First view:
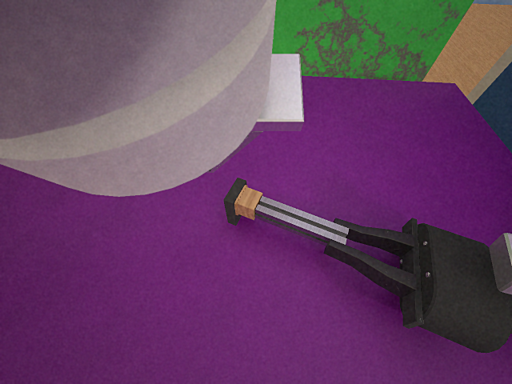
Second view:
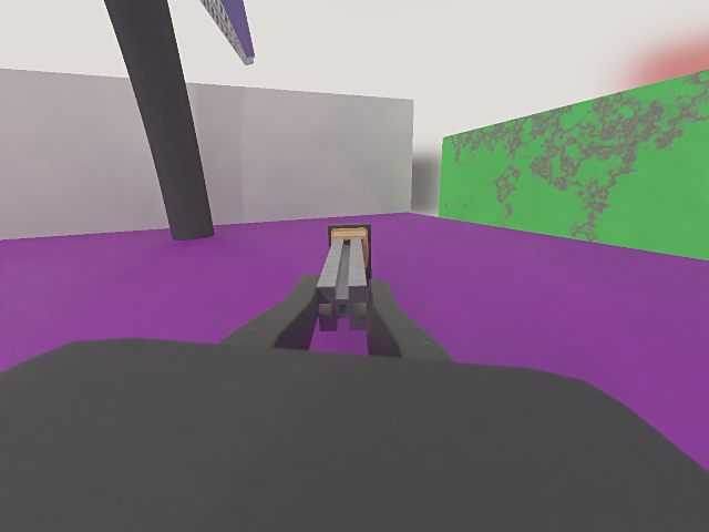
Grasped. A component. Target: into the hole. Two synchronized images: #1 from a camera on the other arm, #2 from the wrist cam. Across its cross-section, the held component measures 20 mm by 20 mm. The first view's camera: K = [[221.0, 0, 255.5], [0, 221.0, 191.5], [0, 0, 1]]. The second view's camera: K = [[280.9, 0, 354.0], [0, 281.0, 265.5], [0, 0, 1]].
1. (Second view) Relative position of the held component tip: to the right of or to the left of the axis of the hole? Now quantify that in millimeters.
left, 1 mm

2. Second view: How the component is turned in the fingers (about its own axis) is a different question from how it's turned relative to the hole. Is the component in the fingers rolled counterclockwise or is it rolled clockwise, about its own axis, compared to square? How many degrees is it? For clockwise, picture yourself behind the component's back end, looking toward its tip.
counterclockwise, 7°

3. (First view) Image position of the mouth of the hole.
(258, 206)

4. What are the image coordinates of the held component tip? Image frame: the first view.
(258, 206)

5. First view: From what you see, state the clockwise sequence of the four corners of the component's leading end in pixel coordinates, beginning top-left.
(262, 195), (261, 204), (255, 217), (255, 209)

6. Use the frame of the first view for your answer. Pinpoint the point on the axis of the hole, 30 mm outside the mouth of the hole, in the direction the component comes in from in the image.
(281, 215)

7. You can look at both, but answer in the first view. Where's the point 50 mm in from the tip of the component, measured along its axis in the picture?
(299, 222)

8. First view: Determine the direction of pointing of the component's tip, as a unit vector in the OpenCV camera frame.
[-0.91, -0.34, 0.22]

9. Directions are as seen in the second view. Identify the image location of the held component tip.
(347, 250)

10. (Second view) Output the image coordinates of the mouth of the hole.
(349, 252)

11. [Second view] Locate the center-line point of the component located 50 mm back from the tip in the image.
(346, 270)

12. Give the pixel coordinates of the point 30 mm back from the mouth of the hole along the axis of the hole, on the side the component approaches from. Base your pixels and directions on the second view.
(348, 263)

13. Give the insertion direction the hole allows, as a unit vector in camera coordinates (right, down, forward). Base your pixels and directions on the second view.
[0.00, -0.28, 0.96]

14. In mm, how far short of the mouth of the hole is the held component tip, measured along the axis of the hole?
1 mm

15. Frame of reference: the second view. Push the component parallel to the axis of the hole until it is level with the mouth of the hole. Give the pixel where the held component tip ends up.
(347, 250)

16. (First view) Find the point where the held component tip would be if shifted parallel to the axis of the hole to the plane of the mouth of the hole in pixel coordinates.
(257, 206)

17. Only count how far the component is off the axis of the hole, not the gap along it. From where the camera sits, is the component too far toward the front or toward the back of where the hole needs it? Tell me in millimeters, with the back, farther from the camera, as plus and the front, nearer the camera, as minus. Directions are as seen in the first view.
-2 mm
